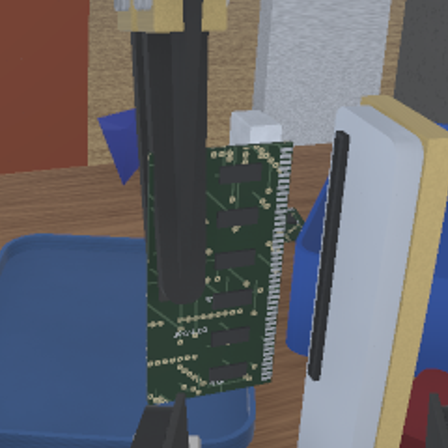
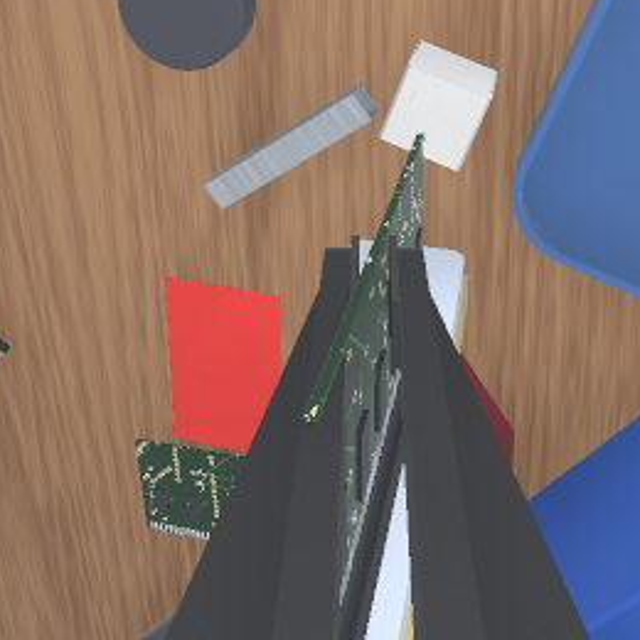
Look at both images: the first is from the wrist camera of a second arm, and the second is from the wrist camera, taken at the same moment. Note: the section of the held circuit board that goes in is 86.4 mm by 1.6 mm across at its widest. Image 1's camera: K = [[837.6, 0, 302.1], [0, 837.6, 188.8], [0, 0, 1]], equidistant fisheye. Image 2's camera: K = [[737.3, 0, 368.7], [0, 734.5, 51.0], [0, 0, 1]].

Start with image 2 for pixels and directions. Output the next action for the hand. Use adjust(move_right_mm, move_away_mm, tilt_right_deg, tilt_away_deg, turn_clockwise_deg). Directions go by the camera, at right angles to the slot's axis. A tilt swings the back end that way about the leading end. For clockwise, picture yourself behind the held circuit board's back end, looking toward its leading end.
adjust(0.1, 0.2, 0, 0, 0)
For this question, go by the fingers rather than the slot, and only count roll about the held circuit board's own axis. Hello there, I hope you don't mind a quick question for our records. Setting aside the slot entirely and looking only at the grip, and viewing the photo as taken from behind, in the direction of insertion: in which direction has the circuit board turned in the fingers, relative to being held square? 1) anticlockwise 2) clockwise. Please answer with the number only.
2
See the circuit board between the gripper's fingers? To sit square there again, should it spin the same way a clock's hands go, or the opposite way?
It should spin the opposite way to a clock's hands, by 12°.
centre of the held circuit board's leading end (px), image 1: (280, 270)
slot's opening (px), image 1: (323, 265)
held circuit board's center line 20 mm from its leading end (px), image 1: (221, 279)
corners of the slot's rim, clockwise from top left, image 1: (335, 140), (339, 143), (311, 373), (308, 369)
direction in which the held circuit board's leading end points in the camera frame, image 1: [0.90, -0.09, 0.42]
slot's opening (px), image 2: (381, 494)
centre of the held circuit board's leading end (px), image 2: (381, 433)
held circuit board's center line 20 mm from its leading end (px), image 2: (381, 344)
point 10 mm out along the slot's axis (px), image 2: (381, 453)
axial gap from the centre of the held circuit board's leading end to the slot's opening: 14.9 mm
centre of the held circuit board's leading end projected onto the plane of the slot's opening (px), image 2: (380, 495)
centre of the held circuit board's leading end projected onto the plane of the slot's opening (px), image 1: (323, 264)
